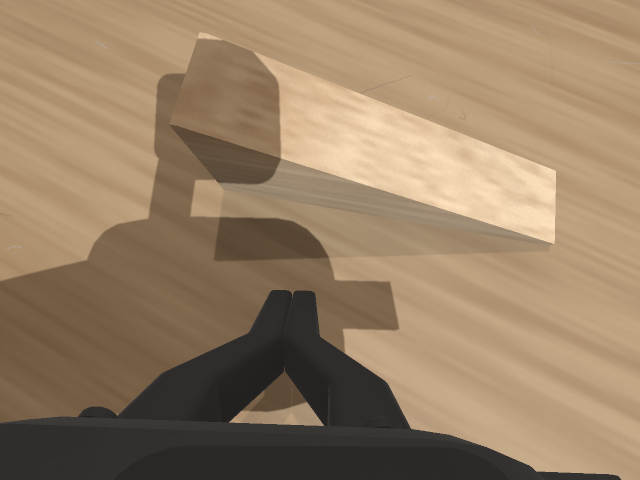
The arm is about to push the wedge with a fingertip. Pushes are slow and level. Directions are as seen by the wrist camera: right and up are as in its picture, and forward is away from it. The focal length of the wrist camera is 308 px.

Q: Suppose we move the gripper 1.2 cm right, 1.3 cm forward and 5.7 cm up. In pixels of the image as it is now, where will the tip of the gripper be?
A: [330, 137]

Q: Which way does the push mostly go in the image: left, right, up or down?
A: up

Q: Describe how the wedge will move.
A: It slides, and turns clockwise by about 10° (seen from above).

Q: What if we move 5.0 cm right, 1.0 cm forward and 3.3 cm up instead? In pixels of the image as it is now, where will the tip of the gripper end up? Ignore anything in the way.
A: [442, 206]

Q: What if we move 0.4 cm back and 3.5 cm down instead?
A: [291, 433]
